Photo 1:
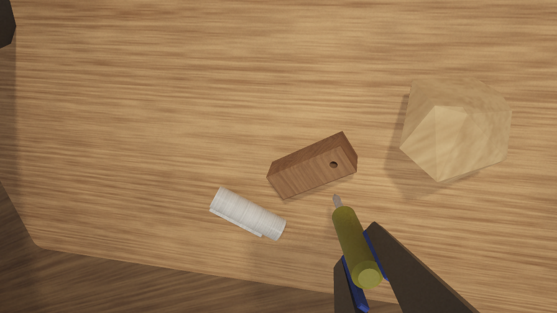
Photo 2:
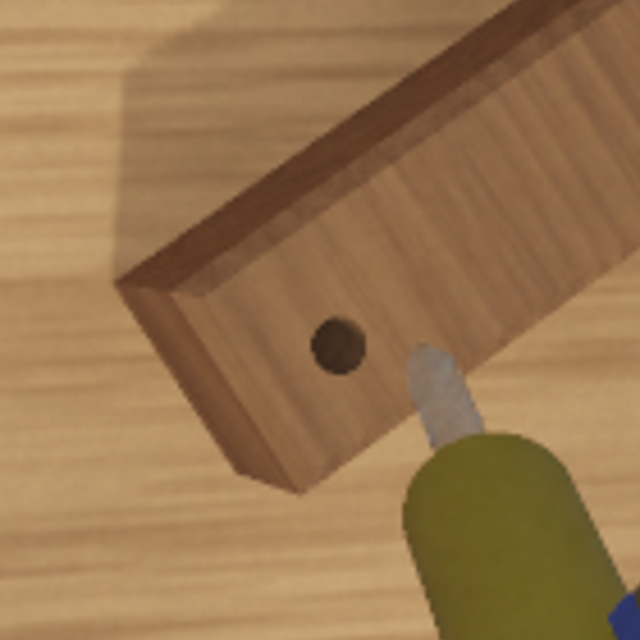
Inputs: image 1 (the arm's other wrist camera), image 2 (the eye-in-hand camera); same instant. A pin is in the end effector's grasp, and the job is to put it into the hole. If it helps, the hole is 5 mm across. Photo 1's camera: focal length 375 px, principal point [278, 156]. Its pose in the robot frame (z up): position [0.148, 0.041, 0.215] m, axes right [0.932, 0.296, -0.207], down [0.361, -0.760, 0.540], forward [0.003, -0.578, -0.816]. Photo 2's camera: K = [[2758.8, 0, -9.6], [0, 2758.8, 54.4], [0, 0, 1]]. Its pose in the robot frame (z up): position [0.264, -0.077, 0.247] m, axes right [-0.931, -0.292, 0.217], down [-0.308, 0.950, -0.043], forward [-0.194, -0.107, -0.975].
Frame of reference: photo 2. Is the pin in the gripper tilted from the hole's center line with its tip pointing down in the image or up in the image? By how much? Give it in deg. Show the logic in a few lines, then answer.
Tip at [419, 344]
30 mm back along its center line: [489, 512]
If it were straight, that would be at [586, 372]
The difference has a component of 154.8 px down in the image
At about 15.21 px/mm, that's 154.8 / 15.21 = 10.2 mm
Its back end leans asin(10.2 / 30) = 20° that way, so its tip points up in the image
Answer: Up, 20°
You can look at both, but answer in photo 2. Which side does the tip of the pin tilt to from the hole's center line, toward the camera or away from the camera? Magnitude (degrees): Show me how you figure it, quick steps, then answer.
Tip at [419, 344]
30 mm back along its center line: [489, 512]
If it were straight, that would be at [586, 372]
The difference has a component of 61.4 px toward the camera
At about 14.12 px/mm, that's 61.4 / 14.12 = 4.3 mm
Its back end leans asin(4.3 / 30) = 8° that way, so its tip points away from the camera
Answer: Away, 8°
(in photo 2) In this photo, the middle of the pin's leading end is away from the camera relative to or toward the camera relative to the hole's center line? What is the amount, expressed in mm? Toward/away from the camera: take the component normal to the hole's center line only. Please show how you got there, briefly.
Photo 2: tip at [419, 344], hole at [339, 345]
Photo 1: tip at [334, 194], hole at [333, 164]
Let g be the gap along the axis, d the offset away from photo 2's camera, and s the offset downward in photo 2
s ≈ -1.2 mm
In photo 2 it looks 6.0 mm out along the axis: 0.34 g + 0.94 d + 0.01 s = 6.0
In photo 1 it looks 16.3 mm out along the axis: 0.57 g - 0.11 d - 0.82 s = 16.3
Solving: g = 26.3 mm, d = -3.1 mm
Answer: Toward, 3.1 mm
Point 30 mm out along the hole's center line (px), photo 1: [328, 195]
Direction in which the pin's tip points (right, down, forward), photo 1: [-0.01, -0.27, 0.96]
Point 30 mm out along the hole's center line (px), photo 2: [473, 369]
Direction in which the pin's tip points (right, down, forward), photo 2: [-0.01, -0.27, 0.96]
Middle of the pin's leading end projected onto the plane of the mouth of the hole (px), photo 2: [305, 326]
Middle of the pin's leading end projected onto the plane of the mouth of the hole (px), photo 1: [338, 167]
